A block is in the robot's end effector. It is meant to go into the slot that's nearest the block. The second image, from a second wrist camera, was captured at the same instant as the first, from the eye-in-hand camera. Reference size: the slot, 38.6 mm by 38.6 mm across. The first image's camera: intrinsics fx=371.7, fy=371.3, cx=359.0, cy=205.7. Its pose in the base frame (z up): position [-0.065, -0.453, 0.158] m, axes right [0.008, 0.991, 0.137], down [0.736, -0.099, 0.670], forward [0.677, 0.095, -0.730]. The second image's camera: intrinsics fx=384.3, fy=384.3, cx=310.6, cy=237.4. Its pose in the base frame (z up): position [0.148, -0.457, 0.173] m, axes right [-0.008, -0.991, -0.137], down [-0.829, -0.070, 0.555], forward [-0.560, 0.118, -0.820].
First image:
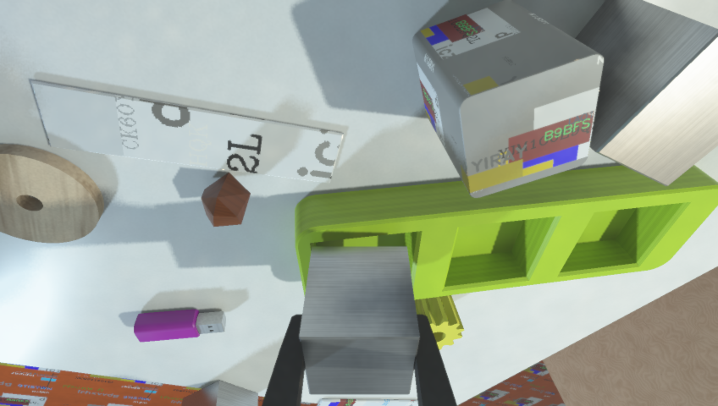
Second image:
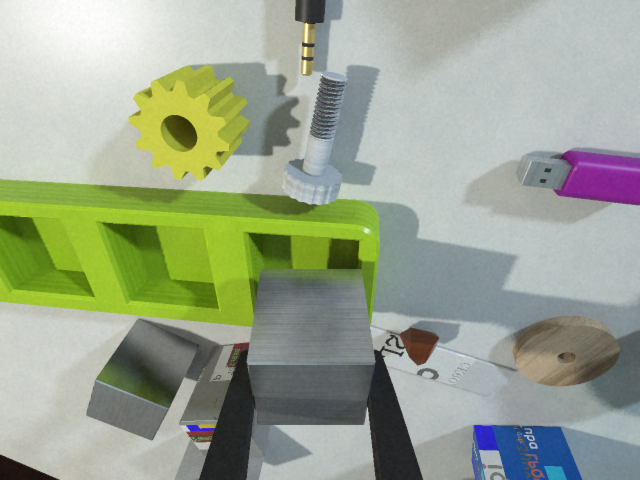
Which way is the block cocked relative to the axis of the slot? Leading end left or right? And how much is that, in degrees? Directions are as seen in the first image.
right, 7.3 deg
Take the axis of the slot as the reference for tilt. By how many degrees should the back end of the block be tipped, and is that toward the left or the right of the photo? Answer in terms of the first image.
7.3°, toward the right.
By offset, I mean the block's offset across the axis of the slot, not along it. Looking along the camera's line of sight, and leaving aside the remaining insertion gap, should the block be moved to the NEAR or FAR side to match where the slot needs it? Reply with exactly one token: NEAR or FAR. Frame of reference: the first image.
FAR
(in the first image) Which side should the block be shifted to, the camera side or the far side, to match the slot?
The far side, 5 mm.
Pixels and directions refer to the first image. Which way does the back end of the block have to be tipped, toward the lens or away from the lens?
Away from the lens
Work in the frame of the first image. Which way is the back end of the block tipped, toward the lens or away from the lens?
Toward the lens
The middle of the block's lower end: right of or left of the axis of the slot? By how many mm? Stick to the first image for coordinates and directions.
left, 3 mm
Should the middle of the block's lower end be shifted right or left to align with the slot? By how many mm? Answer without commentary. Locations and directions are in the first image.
right, 3 mm
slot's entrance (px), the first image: [366, 271]
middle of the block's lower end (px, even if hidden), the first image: [359, 277]
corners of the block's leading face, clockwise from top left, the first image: [313, 246], [405, 246], [399, 303], [319, 303]
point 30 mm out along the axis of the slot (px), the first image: [379, 341]
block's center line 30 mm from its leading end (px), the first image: [359, 349]
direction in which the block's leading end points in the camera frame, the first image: [0.00, -0.62, 0.78]
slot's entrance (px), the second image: [303, 282]
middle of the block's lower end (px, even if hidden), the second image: [311, 301]
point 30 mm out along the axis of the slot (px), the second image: [288, 346]
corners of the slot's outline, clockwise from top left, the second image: [247, 234], [359, 242], [353, 324], [256, 315]
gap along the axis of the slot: 5 mm
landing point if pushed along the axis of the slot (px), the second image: [313, 292]
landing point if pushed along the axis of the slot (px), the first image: [357, 266]
